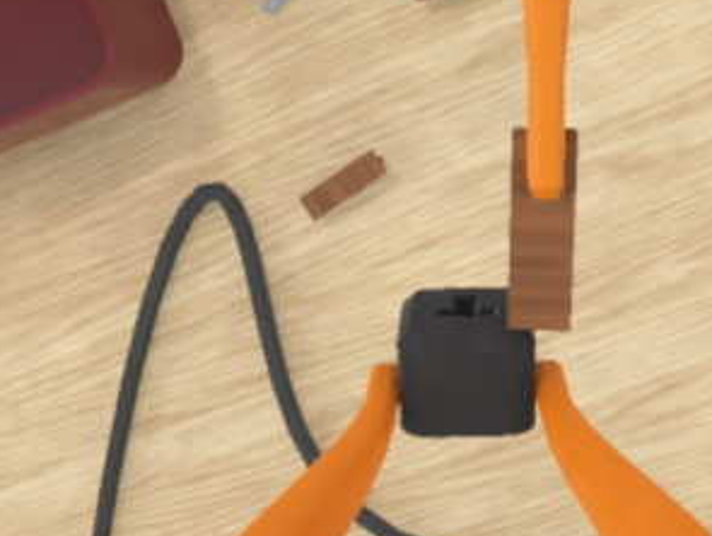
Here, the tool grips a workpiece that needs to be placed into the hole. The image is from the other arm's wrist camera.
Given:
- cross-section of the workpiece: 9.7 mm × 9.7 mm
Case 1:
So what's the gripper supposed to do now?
Tilt the workpiece's rear end 2° towards the camera, pivoting on its tip. Twist it 6° counterclockwise, as seen from its rear end. Shift the workpiece 12 mm left and 9 mm away from the camera. Then push it straight in.
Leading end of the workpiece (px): (539, 321)
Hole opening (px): (465, 305)
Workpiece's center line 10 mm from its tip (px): (541, 260)
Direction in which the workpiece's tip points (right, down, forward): [-0.01, 0.96, 0.26]
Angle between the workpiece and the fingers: 3°
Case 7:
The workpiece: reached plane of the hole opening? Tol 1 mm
Yes
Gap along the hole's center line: 0 mm
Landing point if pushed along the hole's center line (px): (539, 323)
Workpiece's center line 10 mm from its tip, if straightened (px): (539, 261)
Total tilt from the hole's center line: 3°
